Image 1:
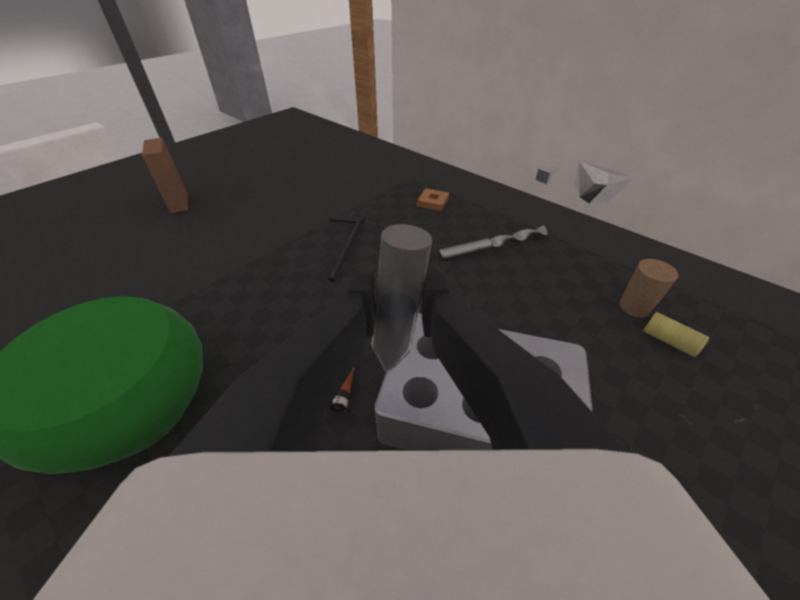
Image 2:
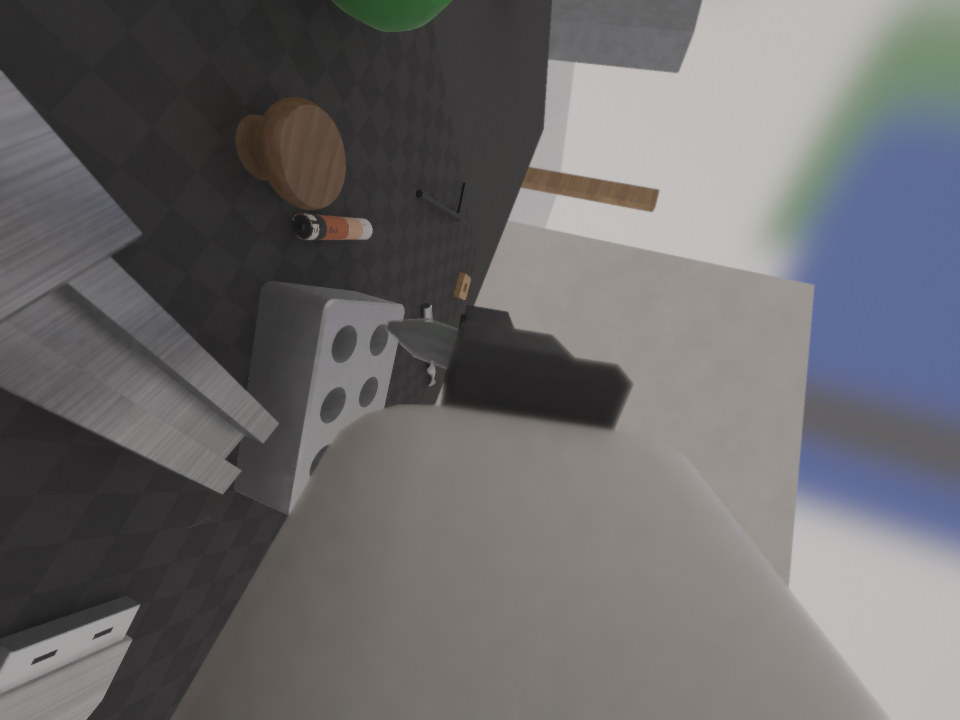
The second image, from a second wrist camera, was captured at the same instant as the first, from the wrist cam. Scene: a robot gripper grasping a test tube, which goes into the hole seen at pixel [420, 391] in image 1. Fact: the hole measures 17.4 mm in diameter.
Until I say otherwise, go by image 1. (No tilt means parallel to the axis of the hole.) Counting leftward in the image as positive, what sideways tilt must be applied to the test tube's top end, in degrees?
6.4°
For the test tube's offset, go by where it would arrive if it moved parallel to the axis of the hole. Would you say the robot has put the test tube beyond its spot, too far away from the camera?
No
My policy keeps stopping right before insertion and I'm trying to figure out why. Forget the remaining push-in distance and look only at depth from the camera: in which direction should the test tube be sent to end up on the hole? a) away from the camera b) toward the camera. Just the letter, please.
a
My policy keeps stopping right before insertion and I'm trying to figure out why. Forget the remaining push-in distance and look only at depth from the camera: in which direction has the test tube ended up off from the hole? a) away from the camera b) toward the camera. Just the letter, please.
b
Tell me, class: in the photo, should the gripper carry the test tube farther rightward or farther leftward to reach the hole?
It should carry it farther rightward.
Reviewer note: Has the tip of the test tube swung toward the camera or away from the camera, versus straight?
The tip has swung 6.0° toward the camera.
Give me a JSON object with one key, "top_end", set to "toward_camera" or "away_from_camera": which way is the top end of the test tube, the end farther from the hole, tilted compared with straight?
{"top_end": "away_from_camera"}
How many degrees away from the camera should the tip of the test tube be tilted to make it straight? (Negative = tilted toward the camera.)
6.0°
